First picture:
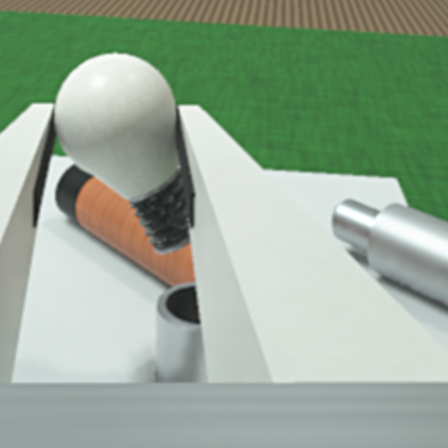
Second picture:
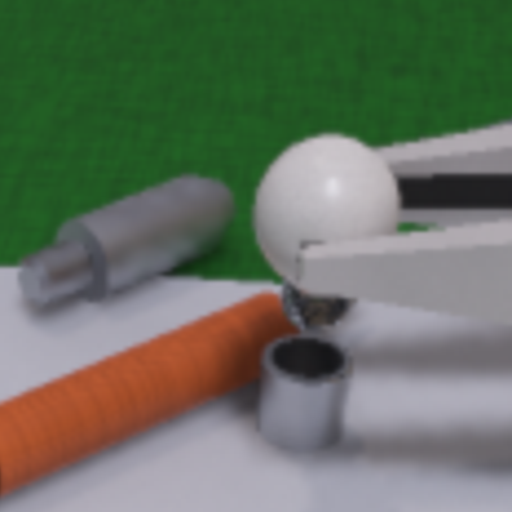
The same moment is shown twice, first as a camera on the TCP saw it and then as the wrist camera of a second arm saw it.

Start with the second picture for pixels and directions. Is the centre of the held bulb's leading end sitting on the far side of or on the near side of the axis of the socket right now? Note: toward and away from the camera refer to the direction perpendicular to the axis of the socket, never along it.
near side
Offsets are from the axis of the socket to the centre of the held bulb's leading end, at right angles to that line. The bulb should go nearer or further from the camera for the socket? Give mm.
Further, 4.0 mm.
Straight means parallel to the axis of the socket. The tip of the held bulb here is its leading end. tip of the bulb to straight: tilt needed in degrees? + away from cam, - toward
-31°
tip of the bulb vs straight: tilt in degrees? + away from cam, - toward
+31°
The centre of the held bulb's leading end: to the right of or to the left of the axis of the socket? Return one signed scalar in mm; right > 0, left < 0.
0.0
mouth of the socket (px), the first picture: [200, 304]
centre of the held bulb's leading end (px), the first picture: [182, 235]
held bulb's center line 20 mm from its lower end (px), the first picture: [130, 143]
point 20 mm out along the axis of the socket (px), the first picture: [204, 202]
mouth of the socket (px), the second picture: [307, 357]
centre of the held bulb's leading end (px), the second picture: [314, 302]
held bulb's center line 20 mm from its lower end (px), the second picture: [323, 235]
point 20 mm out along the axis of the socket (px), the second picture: [320, 254]
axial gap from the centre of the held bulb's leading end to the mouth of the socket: 13.1 mm
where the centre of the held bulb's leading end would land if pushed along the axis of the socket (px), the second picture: [306, 369]
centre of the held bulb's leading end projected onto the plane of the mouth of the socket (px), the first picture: [180, 302]
